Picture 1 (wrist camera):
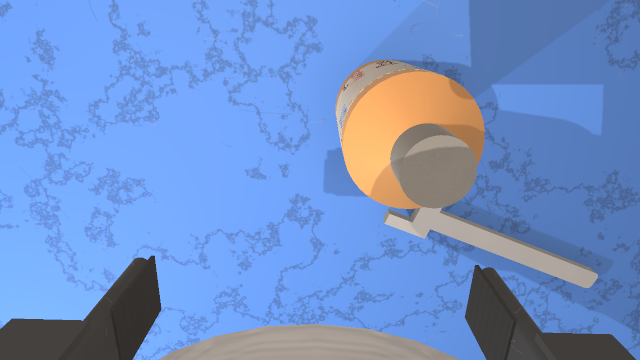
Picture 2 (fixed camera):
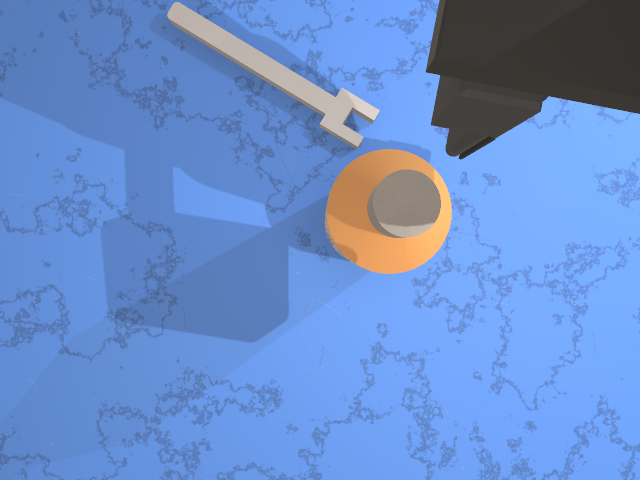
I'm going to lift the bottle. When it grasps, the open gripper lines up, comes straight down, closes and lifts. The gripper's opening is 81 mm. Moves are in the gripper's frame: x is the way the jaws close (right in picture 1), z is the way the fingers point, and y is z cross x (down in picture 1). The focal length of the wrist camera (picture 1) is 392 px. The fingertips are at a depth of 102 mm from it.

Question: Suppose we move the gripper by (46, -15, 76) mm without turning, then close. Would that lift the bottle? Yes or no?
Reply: Yes

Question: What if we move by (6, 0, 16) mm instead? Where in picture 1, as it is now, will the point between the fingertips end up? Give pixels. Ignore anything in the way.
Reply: (336, 255)

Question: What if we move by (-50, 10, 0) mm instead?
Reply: (126, 313)

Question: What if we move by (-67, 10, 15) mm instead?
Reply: (92, 277)
